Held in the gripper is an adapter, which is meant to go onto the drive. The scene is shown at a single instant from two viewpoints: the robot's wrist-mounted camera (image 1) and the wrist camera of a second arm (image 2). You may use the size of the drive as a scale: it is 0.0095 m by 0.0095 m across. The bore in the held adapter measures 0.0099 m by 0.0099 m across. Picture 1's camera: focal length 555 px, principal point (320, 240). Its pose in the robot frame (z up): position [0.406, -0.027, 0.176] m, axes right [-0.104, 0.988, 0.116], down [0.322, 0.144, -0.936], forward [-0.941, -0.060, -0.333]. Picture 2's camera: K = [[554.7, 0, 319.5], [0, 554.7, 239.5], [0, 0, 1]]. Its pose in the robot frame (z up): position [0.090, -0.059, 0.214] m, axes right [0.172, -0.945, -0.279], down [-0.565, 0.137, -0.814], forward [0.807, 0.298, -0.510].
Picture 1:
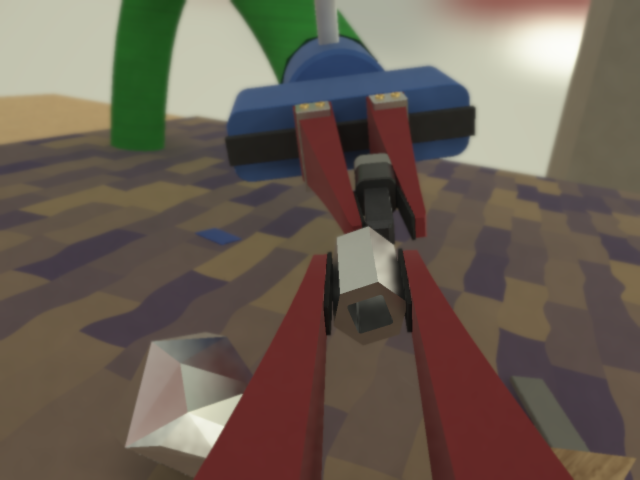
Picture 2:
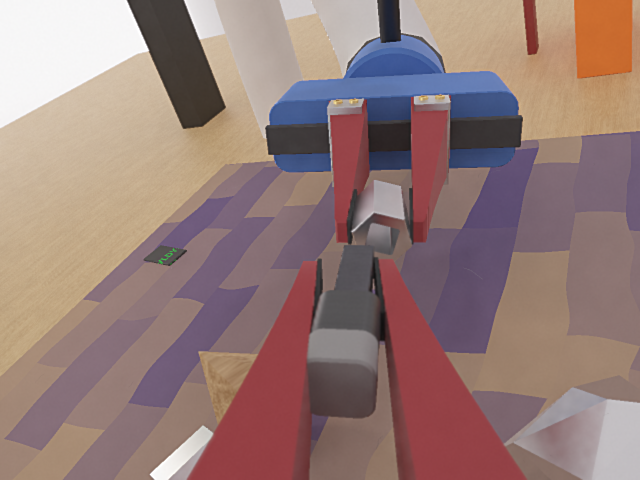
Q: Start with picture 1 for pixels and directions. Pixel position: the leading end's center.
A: (362, 255)

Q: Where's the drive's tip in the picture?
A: (380, 236)

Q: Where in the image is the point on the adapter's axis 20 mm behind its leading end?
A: (367, 289)

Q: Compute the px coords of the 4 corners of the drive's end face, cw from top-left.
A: (368, 226), (391, 224), (393, 245), (369, 247)

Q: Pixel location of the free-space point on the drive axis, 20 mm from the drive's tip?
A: (384, 265)

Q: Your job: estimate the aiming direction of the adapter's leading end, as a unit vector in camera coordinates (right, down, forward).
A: [0.00, -0.47, 0.88]

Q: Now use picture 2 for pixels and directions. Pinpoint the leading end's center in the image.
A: (381, 239)

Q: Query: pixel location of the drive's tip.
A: (359, 255)

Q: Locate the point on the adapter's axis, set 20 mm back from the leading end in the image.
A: (381, 216)

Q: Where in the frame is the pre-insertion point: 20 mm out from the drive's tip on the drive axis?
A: (364, 228)

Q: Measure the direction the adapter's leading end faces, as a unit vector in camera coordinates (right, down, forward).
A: [-0.09, 0.42, -0.90]

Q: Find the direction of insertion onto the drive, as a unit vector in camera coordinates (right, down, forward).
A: [-0.14, 0.44, -0.89]

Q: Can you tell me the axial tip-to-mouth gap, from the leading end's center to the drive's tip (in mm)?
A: 12.1

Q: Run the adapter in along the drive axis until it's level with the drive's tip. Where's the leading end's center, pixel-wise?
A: (380, 256)

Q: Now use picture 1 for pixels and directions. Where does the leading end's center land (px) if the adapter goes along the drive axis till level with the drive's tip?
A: (361, 237)

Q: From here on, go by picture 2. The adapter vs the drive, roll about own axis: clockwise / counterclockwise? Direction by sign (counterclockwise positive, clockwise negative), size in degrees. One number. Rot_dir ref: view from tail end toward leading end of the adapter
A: 15

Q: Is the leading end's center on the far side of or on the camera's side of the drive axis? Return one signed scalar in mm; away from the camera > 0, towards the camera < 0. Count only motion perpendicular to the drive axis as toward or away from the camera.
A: -0.7

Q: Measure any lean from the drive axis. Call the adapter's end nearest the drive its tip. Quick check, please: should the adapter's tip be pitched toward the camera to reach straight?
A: No

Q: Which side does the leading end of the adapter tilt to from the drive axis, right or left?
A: Right

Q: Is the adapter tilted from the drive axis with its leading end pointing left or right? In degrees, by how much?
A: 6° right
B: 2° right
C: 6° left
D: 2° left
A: B

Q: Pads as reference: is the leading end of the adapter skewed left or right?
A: Right
